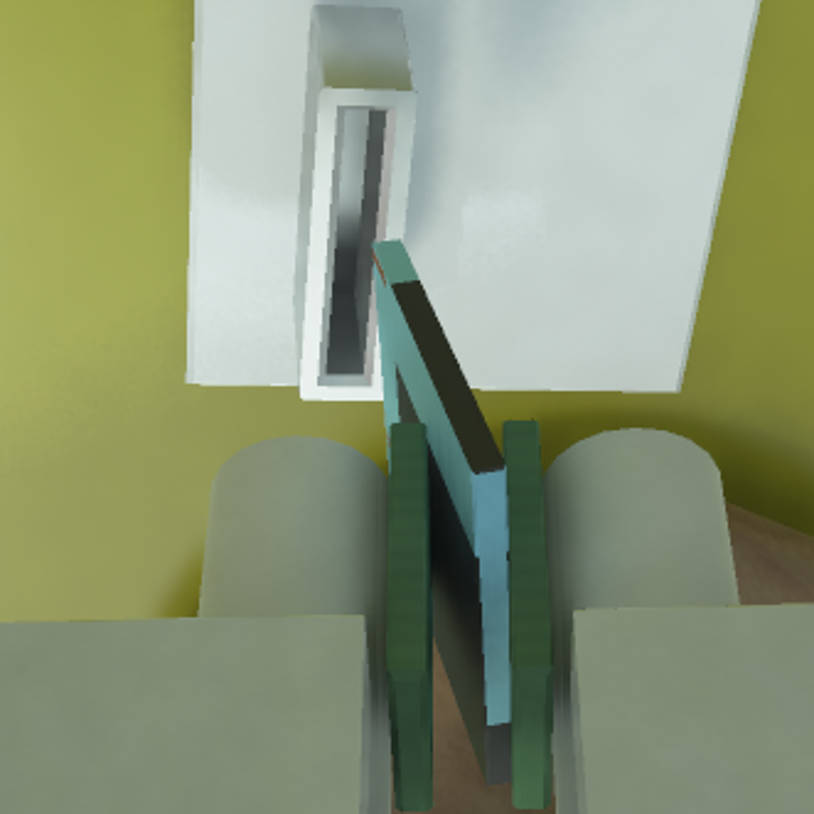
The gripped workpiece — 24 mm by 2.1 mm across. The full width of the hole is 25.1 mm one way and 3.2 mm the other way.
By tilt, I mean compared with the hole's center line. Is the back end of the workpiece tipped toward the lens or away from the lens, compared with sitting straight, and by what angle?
Toward the lens, 7°

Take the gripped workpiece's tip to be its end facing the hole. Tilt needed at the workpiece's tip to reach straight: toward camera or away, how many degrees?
Toward, 7°

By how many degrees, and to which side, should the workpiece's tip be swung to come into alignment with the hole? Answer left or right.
7 degrees, right

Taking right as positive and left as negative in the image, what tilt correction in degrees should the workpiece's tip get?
7°

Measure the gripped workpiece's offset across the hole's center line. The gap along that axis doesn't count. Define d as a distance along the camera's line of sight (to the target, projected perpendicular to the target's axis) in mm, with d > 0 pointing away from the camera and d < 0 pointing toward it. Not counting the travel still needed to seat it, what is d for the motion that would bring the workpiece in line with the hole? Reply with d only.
-2

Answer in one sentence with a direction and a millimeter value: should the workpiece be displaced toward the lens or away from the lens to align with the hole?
It should be displaced 2 mm toward the lens.

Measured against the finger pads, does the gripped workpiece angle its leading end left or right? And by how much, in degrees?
left, 12 deg

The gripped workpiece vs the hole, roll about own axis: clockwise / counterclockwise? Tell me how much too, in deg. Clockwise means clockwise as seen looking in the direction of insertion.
counterclockwise, 7 deg

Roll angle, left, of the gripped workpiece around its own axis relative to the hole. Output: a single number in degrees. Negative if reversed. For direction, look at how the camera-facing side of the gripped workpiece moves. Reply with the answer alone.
7
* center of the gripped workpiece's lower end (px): [396, 385]
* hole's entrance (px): [355, 253]
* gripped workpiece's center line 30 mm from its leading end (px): [489, 616]
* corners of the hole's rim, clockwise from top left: [345, 113], [387, 115], [364, 380], [326, 379]
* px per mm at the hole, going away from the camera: 10.6
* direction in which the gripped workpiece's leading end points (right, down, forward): [-0.22, -0.49, 0.84]
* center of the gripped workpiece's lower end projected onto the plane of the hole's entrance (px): [381, 273]
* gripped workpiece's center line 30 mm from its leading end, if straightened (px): [434, 670]
